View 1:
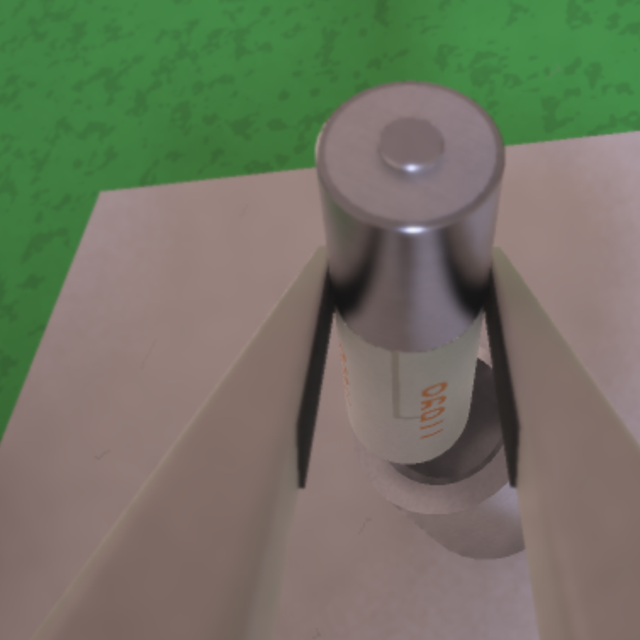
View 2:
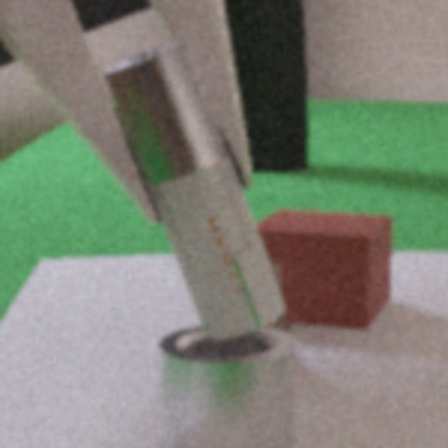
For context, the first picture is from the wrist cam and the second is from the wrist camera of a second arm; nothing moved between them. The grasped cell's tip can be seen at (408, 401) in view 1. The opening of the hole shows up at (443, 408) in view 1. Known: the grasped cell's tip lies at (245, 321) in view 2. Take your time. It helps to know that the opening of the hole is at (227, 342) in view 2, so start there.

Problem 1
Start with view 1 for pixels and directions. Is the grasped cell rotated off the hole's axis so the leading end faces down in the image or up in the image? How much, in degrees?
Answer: Down, 1°
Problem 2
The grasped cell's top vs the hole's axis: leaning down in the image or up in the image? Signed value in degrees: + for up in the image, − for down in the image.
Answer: +1
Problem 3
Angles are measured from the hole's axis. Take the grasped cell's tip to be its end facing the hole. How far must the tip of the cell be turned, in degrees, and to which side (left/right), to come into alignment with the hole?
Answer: 19 degrees, right
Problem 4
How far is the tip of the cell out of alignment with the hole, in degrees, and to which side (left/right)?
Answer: 19 degrees, left
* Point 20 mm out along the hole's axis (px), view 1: (405, 362)
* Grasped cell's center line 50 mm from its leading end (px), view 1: (409, 245)
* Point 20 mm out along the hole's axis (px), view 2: (226, 264)
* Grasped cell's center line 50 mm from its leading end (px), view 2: (174, 134)
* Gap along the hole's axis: 0.52 cm
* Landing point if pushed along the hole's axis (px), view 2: (245, 341)
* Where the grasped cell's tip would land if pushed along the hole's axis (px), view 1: (418, 412)
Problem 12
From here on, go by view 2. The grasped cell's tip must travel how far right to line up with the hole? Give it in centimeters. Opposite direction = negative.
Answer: -0.45
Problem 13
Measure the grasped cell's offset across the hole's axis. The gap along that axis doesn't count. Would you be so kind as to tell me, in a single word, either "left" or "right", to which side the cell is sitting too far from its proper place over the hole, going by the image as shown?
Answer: right
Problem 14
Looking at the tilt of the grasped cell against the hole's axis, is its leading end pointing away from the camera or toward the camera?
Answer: Away
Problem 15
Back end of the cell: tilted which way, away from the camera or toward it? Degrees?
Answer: Toward the camera, 3°
